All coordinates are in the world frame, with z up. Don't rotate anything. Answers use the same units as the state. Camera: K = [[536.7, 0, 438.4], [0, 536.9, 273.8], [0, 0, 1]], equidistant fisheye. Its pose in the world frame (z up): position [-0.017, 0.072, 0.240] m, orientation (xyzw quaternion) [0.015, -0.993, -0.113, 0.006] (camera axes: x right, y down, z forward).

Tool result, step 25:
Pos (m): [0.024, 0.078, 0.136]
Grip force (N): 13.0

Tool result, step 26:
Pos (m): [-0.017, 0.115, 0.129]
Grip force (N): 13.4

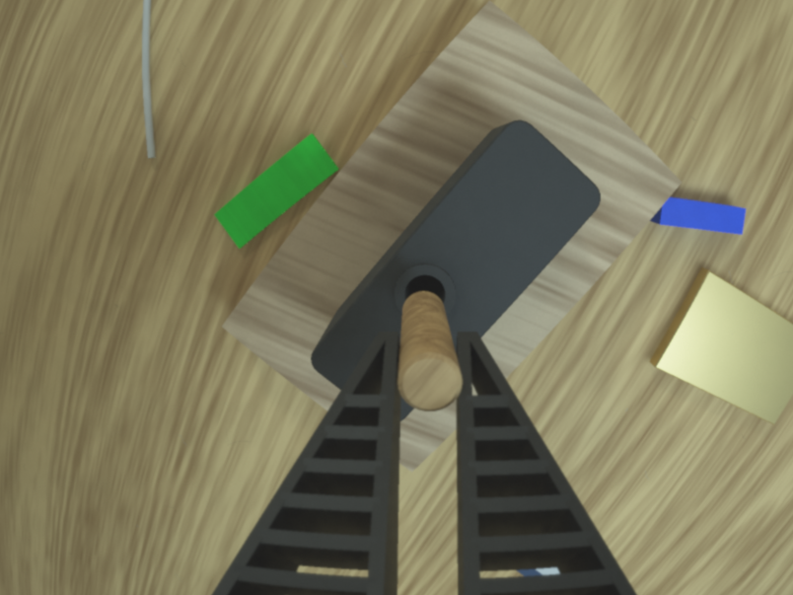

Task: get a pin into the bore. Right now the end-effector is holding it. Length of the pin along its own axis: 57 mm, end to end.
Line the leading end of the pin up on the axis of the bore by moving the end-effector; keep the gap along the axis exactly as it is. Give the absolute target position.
[-0.017, 0.115, 0.129]
